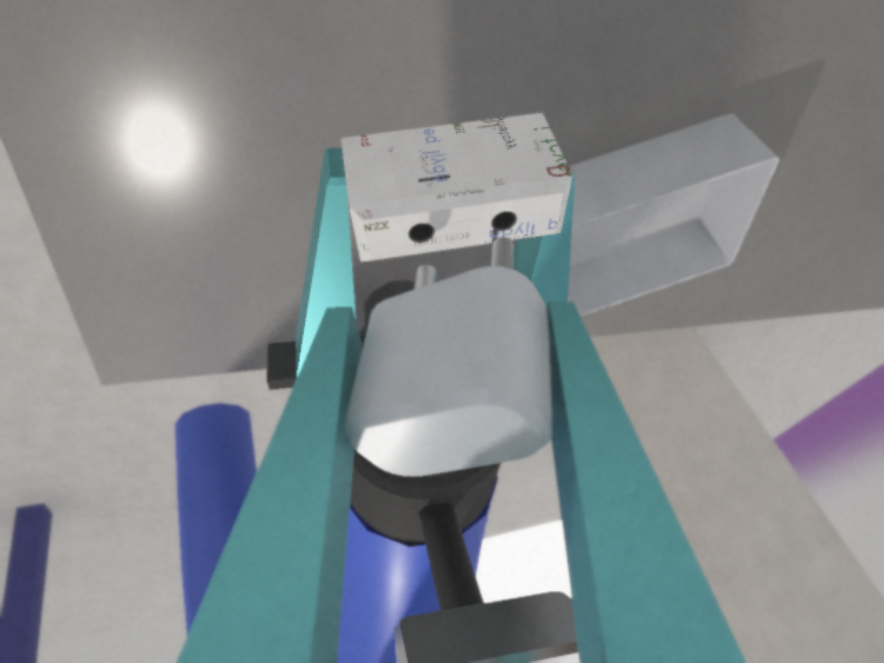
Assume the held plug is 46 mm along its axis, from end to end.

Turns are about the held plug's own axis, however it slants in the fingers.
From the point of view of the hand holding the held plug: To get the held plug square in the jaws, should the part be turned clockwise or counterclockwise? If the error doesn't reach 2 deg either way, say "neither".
clockwise

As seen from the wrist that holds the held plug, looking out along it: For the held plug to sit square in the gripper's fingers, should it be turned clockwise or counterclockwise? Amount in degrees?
28 deg clockwise
